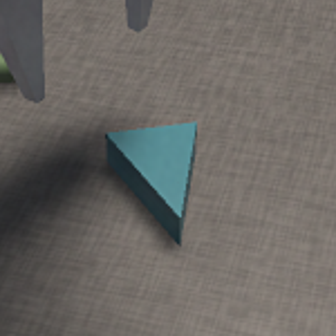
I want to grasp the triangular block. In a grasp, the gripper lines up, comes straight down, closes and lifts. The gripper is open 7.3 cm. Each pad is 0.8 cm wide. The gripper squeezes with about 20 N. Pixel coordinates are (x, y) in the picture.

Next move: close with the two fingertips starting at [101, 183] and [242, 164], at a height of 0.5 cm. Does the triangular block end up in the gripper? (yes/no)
yes
